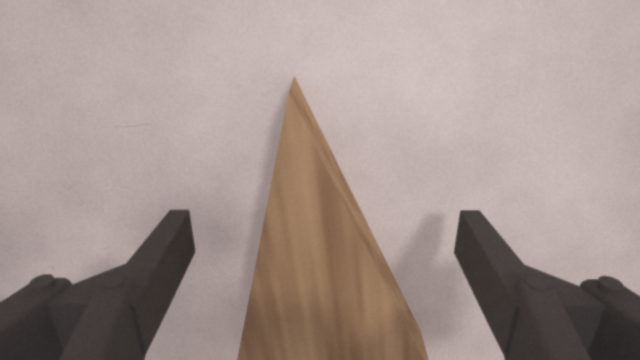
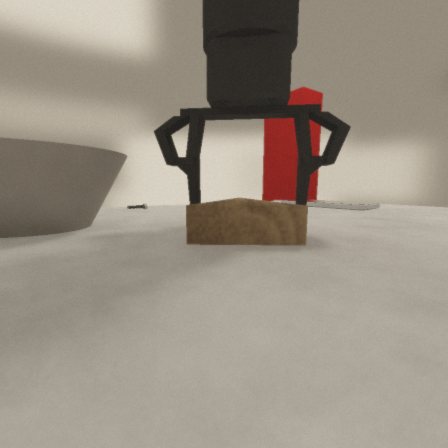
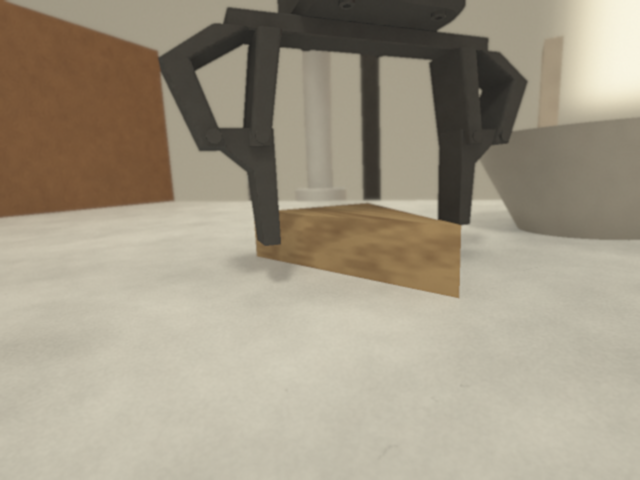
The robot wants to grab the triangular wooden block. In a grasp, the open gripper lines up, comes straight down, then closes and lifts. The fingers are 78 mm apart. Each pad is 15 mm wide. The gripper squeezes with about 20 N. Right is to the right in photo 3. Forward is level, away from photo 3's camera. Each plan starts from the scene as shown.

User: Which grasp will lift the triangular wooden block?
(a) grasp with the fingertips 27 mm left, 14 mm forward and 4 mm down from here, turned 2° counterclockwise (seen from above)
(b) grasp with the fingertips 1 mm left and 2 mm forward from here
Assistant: (b)

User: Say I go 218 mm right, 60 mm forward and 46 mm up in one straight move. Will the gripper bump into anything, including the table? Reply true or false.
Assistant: true

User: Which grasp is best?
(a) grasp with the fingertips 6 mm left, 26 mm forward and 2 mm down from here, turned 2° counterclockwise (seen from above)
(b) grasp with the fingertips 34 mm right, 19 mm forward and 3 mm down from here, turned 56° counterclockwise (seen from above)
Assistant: (a)

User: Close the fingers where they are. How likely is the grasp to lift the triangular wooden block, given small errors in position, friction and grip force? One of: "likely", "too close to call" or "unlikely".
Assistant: likely

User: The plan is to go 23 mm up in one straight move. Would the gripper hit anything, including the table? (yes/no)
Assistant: no

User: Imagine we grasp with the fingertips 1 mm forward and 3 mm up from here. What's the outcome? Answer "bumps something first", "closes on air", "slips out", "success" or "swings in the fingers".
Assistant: success

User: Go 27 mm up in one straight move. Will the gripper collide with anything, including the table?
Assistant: No.

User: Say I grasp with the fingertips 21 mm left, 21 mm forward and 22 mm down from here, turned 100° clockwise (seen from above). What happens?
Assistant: A finger hits the table on the way in.

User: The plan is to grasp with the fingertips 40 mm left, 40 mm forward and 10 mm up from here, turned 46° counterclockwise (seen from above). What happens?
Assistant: The fingers miss it, and close on air.

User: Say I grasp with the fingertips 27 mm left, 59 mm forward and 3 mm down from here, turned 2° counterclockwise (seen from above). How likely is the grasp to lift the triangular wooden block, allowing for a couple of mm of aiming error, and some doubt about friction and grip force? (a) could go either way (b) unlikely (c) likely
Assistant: a
